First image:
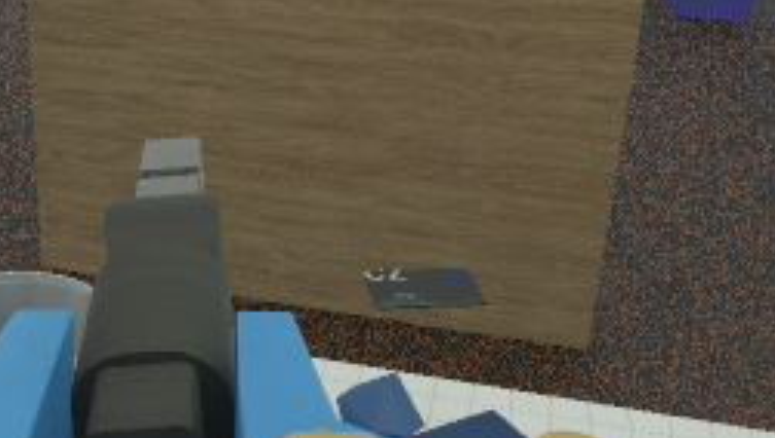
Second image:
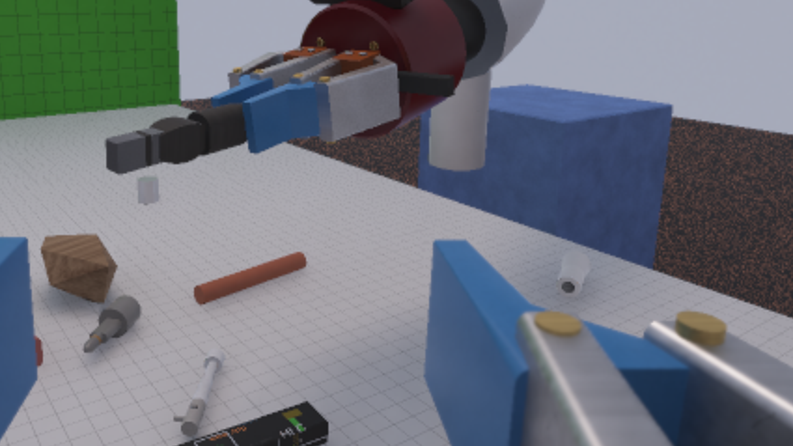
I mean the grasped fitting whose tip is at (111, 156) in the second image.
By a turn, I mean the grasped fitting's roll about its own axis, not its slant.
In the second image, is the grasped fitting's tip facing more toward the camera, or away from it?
toward
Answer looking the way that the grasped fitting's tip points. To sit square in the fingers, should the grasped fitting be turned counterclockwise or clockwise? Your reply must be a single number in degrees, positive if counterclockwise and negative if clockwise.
-5
